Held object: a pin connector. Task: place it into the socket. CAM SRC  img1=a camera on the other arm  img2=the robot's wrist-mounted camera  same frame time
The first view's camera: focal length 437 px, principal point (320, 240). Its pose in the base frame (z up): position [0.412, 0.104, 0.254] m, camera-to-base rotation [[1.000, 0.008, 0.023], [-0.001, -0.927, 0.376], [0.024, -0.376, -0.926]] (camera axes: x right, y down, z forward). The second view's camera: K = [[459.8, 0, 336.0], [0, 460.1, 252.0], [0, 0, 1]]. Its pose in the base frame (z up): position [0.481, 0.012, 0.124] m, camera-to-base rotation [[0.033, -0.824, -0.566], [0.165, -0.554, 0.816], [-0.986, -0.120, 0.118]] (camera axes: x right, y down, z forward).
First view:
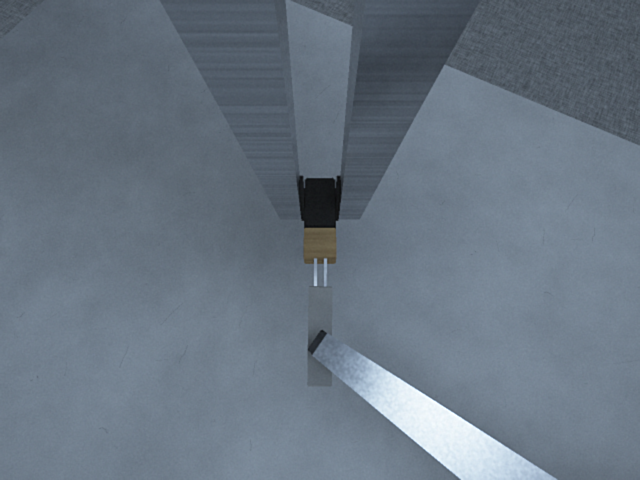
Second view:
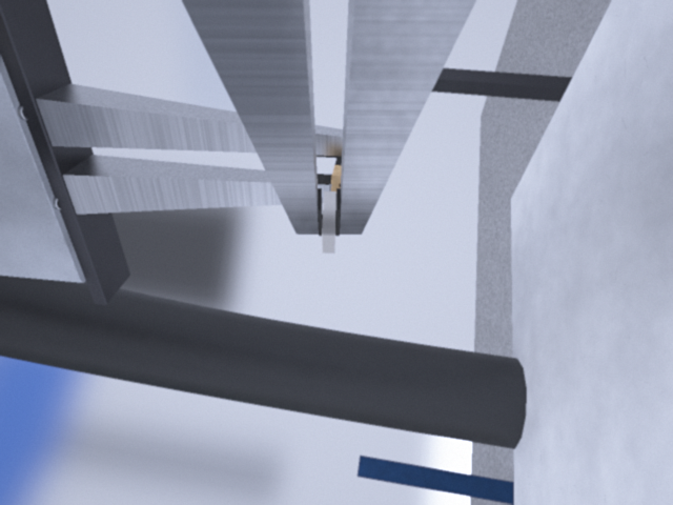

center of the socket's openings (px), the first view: (320, 261)
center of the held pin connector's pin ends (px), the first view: (320, 258)
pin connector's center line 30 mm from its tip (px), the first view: (319, 377)
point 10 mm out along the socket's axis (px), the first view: (320, 297)
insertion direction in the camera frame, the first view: [0.00, -0.95, 0.32]
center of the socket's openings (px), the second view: (341, 189)
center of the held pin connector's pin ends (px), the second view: (330, 188)
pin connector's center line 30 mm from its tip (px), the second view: (328, 240)
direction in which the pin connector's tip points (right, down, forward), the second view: [0.00, -0.57, 0.82]
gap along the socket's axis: 0.2 mm
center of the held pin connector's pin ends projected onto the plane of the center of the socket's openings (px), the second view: (330, 188)
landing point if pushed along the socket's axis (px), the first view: (320, 257)
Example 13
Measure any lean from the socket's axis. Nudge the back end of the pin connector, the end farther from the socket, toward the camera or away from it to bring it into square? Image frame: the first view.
Toward the camera
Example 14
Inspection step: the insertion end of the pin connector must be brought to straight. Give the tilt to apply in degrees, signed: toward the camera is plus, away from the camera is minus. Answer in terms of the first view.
-6°
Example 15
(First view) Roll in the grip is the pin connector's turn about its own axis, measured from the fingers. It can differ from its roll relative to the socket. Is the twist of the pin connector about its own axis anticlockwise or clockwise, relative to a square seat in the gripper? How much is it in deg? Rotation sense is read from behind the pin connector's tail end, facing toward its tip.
clockwise, 1°
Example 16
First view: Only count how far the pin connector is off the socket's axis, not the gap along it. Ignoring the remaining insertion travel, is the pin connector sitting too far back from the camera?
No.
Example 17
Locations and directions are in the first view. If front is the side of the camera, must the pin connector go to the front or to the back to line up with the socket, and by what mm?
To the back, 3.4 mm.
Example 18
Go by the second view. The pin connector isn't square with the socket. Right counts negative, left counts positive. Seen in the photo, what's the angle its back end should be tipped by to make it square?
6°
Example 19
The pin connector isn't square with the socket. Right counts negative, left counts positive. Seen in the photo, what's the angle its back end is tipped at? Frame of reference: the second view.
-6°
